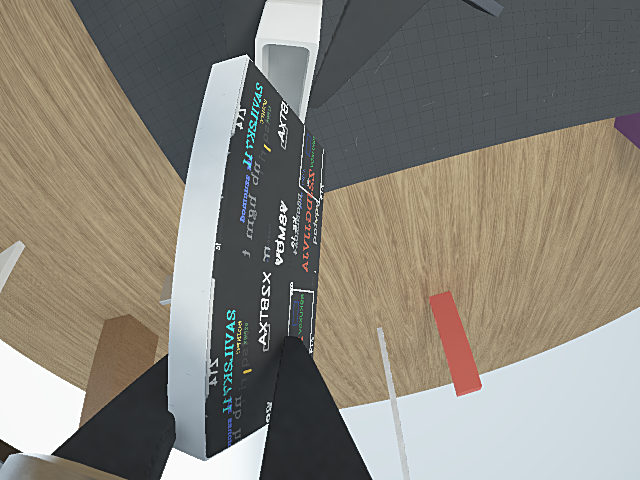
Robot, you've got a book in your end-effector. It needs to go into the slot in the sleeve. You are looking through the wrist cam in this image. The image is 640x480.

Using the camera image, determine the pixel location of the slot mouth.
[280, 113]

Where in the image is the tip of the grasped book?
[280, 115]

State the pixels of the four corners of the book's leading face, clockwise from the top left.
[213, 65], [247, 55], [325, 152], [301, 154]

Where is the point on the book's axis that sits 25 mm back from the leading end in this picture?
[273, 174]

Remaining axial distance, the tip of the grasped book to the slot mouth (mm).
4 mm

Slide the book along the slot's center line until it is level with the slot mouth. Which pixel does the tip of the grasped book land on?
[281, 107]

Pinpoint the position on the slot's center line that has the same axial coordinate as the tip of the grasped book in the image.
[279, 121]

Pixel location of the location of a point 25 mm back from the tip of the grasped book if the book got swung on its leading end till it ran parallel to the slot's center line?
[273, 171]

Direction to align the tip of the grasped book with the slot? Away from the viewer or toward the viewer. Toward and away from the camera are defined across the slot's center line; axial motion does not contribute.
away

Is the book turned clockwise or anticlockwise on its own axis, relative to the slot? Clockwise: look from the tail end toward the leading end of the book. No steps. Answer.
anticlockwise

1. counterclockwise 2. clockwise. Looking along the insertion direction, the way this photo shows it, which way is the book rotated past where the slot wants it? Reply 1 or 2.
1

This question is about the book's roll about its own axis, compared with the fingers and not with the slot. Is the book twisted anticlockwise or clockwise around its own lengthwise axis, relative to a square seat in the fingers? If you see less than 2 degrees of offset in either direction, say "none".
anticlockwise

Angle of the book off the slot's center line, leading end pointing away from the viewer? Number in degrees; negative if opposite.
-6

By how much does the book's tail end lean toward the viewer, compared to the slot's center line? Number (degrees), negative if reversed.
-6

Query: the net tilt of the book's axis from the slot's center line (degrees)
6
